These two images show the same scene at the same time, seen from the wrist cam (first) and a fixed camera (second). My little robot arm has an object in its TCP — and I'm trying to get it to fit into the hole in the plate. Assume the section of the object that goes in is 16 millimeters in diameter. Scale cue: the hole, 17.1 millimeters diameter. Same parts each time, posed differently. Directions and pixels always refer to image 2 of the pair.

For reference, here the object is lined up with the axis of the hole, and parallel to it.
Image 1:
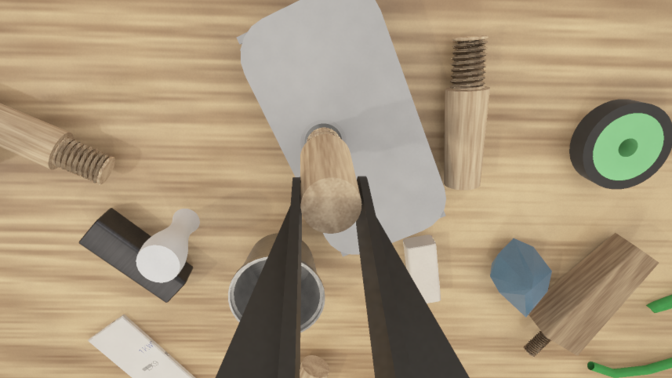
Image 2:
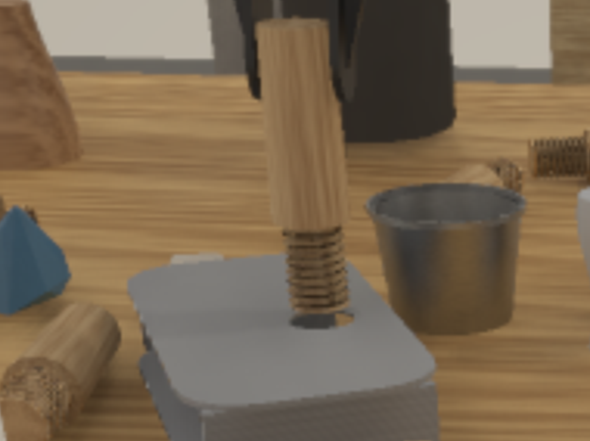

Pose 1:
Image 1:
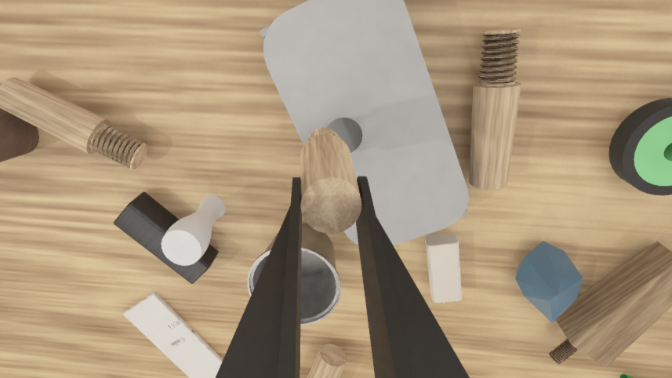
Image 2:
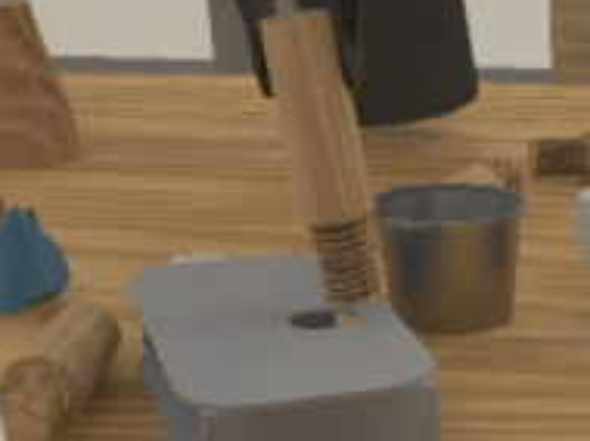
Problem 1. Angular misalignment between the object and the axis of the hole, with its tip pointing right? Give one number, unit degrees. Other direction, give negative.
7
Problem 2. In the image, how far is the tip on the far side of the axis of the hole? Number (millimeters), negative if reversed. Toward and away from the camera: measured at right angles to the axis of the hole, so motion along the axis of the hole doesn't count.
0.5
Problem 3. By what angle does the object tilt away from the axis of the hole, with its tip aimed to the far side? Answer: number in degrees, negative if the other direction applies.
0
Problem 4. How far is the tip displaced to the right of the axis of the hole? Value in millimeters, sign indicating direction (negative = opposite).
9.0
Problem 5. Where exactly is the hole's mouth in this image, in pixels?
(321, 316)
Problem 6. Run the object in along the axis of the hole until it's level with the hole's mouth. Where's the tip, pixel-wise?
(356, 314)

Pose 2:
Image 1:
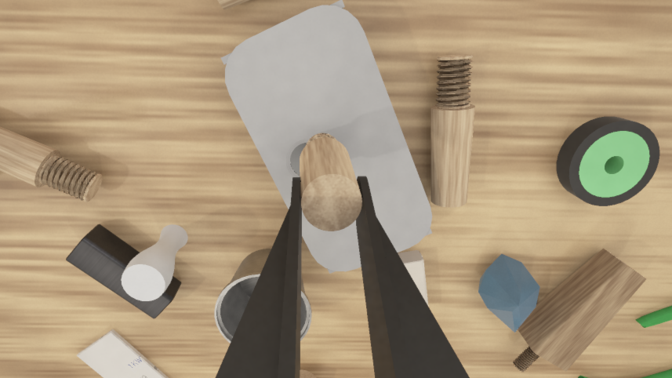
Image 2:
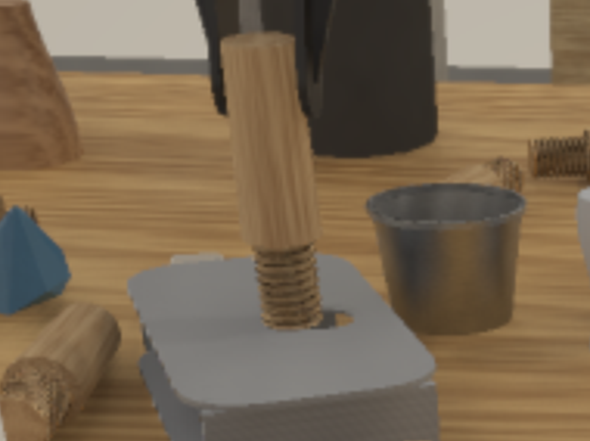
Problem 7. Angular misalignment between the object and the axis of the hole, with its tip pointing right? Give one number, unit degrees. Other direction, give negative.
1
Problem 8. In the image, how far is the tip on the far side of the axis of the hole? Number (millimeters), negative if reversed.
-3.8
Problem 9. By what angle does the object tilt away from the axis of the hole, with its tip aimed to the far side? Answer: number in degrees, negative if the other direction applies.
2
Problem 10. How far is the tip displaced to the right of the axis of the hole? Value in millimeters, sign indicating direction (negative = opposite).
-7.3
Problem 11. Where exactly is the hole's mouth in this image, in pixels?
(321, 316)
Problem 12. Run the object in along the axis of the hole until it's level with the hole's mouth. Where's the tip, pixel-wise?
(293, 322)

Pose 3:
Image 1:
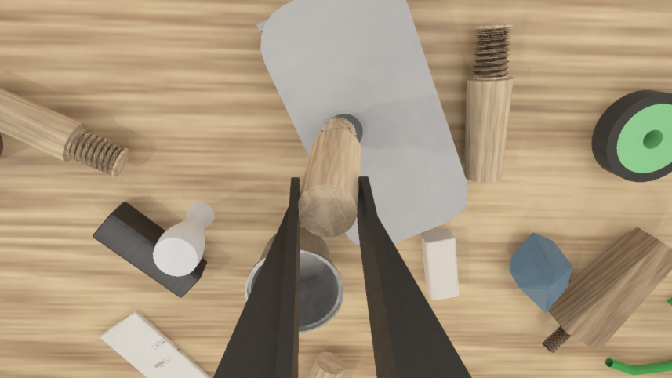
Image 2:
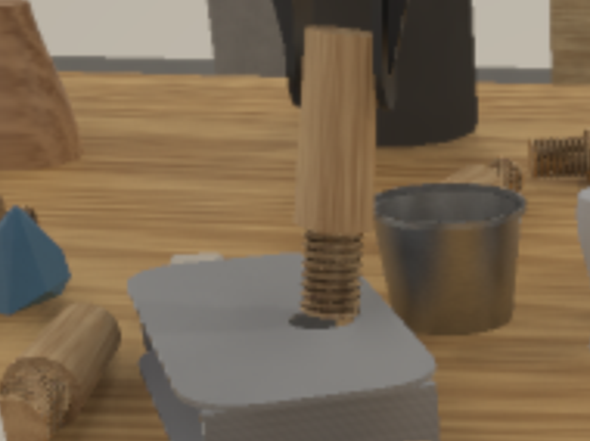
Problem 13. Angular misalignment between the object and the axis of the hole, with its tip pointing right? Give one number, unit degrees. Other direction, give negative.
-7
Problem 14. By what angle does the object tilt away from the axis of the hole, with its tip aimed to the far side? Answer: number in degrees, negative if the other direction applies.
-4
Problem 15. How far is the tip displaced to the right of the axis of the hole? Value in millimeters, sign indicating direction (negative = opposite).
2.4
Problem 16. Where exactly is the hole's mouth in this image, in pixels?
(321, 316)
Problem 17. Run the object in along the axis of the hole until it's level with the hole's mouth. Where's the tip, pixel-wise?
(330, 316)

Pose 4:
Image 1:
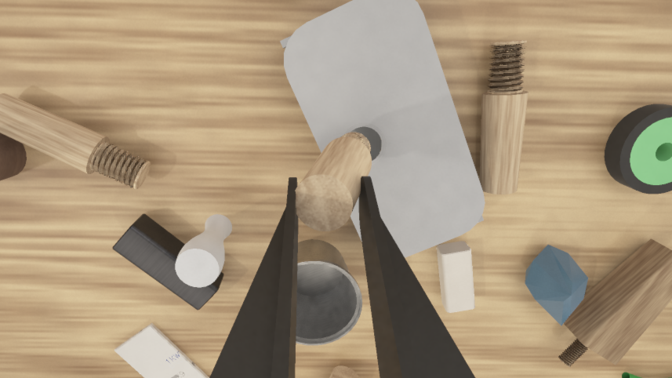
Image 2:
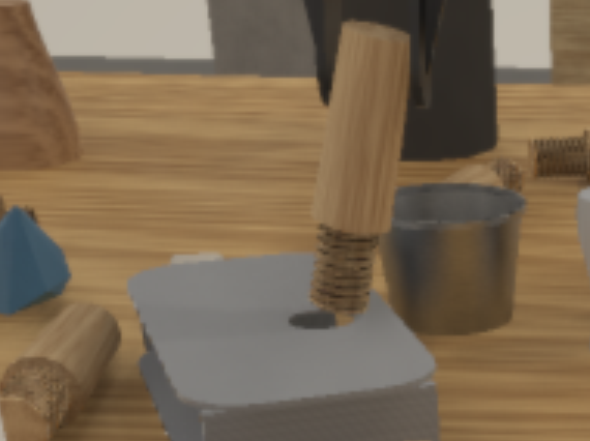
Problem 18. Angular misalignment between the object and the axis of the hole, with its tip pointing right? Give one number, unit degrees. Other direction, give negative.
-13
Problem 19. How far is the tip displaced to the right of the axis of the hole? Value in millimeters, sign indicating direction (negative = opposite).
4.7
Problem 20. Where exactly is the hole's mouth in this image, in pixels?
(321, 316)
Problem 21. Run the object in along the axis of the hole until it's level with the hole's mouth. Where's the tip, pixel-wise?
(339, 315)
